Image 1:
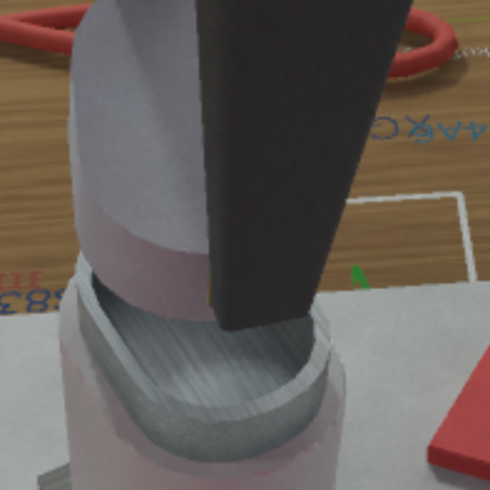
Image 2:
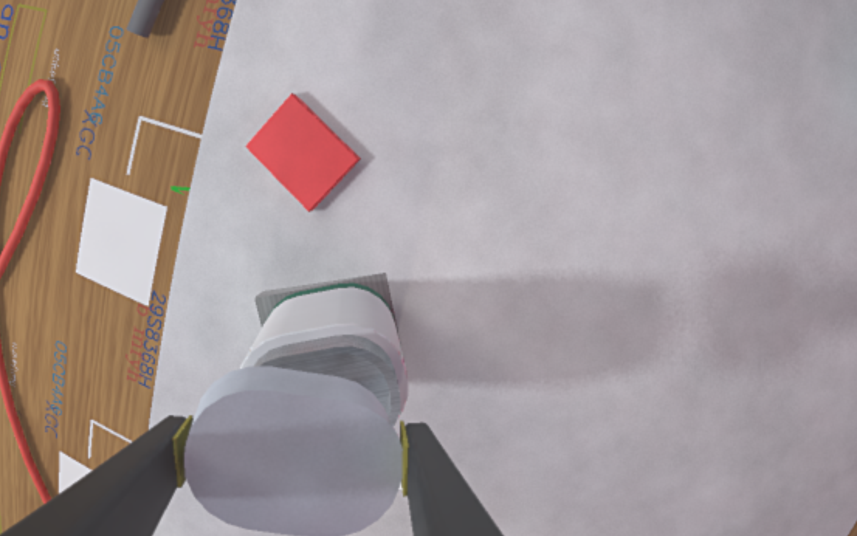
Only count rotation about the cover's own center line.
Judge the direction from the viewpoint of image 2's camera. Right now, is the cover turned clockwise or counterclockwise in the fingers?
clockwise

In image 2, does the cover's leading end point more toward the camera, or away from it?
away

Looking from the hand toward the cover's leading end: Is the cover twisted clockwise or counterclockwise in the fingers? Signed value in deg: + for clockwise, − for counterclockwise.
+11
